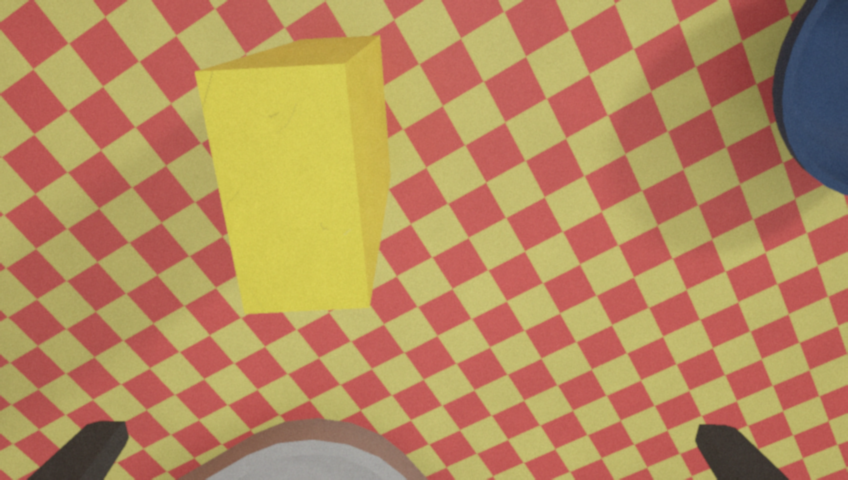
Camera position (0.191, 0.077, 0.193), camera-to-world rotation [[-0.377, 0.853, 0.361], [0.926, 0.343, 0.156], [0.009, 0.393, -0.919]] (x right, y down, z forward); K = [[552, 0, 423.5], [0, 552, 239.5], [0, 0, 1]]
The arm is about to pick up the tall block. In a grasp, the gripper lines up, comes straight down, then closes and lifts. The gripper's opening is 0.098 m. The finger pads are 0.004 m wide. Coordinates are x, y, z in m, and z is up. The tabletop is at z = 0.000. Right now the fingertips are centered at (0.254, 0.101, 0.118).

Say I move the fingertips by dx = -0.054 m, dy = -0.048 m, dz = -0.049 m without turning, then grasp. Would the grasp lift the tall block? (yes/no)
no
